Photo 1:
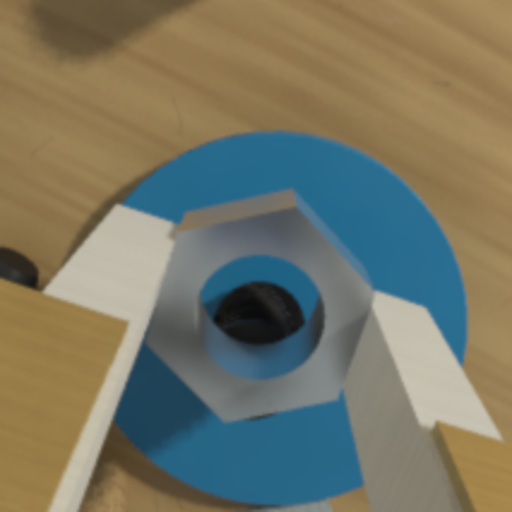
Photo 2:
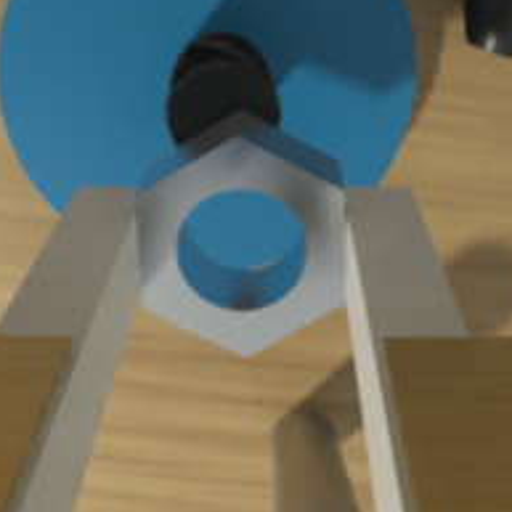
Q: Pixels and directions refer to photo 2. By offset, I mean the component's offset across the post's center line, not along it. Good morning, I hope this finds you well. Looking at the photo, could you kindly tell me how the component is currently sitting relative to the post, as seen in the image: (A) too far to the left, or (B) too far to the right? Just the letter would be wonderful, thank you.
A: B
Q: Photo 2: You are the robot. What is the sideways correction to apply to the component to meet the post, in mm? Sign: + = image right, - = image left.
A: -2.2 mm
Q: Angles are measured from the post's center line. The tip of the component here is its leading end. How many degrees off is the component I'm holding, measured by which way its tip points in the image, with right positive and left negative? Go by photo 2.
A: 4°
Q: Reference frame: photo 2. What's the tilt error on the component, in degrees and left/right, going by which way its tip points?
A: 4° right
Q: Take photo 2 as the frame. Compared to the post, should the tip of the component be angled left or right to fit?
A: Left.
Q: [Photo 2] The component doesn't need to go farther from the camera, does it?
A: No, it doesn't.
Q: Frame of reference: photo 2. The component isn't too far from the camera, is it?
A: Yes, it is.
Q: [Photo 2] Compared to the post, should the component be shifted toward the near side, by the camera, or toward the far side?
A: Toward the near side, 16.4 mm.
